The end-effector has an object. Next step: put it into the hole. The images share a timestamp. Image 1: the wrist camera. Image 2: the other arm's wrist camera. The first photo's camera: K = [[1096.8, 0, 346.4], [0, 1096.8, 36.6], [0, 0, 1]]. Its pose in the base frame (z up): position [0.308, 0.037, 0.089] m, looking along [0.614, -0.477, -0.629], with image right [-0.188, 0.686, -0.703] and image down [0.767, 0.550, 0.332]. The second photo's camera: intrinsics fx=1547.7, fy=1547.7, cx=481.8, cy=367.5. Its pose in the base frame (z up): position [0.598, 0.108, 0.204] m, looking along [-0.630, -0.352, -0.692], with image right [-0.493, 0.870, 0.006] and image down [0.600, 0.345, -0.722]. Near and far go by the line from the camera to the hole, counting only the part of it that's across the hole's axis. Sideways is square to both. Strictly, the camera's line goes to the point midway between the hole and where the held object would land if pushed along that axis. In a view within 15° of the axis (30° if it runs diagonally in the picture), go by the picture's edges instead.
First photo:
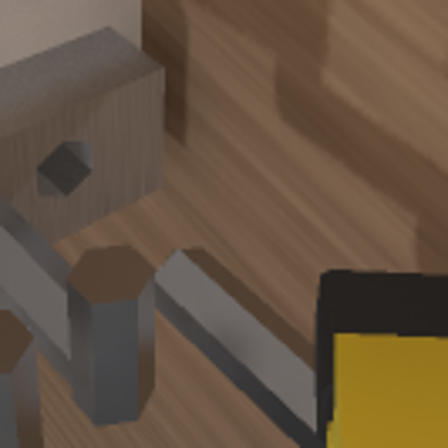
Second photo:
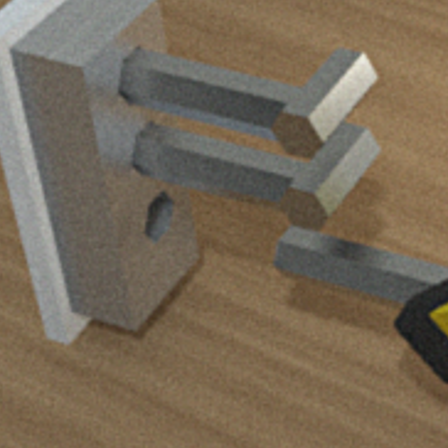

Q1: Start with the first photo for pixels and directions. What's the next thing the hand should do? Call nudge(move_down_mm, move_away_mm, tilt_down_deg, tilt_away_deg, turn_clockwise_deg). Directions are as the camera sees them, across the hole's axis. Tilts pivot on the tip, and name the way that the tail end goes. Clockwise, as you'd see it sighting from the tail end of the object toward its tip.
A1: nudge(-0.3, 0.1, 0, 0, 0)
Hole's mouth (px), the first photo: (65, 169)
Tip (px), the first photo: (174, 273)
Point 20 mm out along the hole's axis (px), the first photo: (147, 245)
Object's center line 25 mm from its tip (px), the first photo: (303, 391)
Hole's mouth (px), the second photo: (159, 216)
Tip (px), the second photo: (284, 250)
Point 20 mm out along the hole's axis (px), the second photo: (253, 242)
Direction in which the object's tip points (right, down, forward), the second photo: [-0.92, -0.27, 0.27]
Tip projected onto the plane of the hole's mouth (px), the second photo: (158, 215)
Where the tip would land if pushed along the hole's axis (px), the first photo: (63, 170)
